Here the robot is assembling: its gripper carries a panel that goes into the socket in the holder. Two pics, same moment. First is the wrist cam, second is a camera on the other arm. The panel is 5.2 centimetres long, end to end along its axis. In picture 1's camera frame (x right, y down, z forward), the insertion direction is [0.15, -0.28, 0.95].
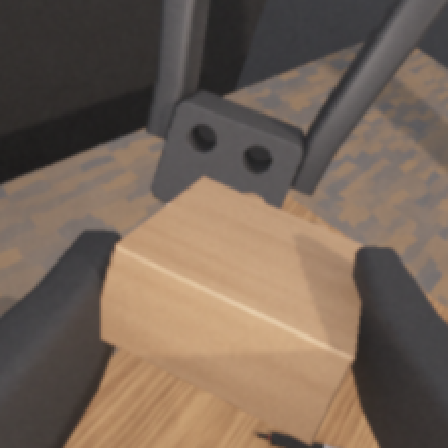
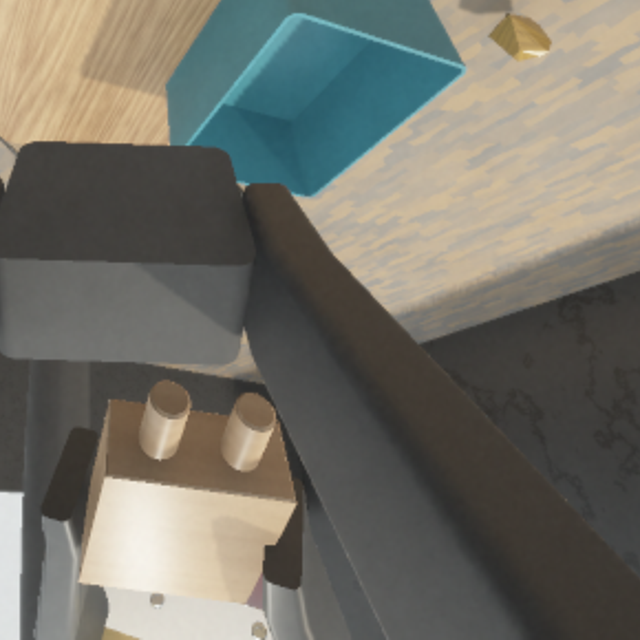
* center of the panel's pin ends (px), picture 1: x=282, y=221
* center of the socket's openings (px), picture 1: x=228, y=150
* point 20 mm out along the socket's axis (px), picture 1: x=215, y=172
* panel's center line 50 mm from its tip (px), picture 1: x=216, y=337
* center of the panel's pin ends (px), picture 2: x=213, y=403
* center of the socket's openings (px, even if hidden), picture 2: x=113, y=320
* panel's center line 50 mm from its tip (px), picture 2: x=163, y=546
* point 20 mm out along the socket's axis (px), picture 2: x=111, y=398
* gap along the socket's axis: 25 mm
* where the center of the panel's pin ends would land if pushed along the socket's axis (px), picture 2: x=228, y=308
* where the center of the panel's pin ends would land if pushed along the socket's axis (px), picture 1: x=289, y=185
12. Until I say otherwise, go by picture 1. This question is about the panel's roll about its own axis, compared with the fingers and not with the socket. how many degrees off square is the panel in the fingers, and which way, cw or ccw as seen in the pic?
15.8° cw
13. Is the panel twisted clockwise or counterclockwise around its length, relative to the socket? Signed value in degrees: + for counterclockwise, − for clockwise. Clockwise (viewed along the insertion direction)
+1.1
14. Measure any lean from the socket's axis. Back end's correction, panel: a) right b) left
a
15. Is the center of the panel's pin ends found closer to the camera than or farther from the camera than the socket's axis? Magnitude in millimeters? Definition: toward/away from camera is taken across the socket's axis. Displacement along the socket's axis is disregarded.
farther, 4 mm
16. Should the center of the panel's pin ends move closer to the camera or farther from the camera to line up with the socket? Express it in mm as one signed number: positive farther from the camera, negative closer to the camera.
-4
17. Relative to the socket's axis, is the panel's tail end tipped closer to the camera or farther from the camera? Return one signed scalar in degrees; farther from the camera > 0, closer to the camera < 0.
-1.0
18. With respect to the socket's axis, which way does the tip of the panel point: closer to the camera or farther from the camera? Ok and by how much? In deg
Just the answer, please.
farther, 1.0°
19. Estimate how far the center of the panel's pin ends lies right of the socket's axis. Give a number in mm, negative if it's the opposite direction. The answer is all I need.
+19
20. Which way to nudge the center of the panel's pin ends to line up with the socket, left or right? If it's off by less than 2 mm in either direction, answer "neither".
left
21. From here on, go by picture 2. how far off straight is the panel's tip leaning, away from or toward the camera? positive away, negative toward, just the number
+1.9°
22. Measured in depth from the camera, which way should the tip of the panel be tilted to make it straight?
Toward the camera
